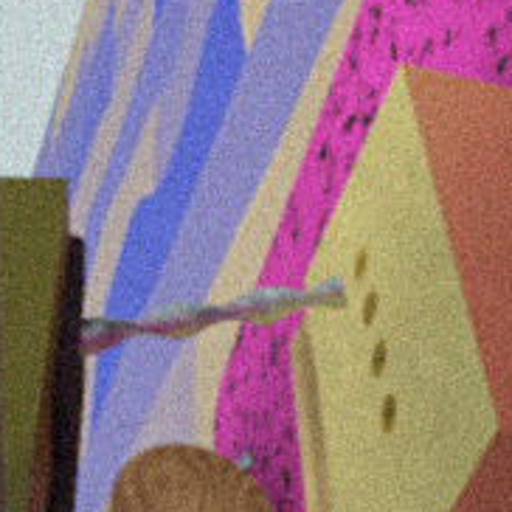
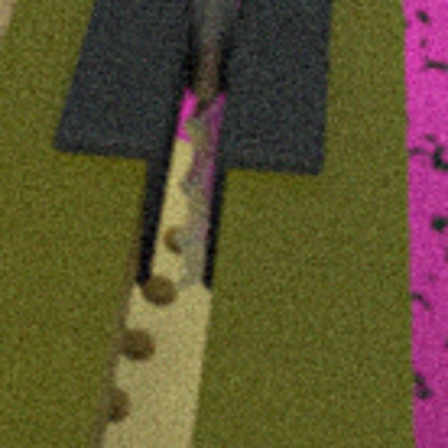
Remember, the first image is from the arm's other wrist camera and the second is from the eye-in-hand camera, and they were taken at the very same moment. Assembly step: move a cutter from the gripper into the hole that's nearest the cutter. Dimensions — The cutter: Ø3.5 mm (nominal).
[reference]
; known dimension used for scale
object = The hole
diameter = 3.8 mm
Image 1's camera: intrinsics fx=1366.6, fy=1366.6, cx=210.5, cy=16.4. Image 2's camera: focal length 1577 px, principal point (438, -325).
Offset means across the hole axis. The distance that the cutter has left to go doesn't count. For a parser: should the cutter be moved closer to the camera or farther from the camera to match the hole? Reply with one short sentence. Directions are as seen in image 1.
It should be moved farther from the camera.

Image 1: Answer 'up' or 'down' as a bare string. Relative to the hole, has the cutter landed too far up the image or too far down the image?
up

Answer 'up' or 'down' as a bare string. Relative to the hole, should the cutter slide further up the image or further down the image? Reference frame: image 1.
down

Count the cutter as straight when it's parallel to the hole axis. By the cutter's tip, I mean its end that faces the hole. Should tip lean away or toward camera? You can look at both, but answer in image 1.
toward

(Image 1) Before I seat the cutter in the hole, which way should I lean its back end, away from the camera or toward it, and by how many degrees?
Away from the camera, by 6 degrees.

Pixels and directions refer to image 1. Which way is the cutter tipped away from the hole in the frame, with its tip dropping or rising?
rising

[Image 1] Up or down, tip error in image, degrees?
Up 19°
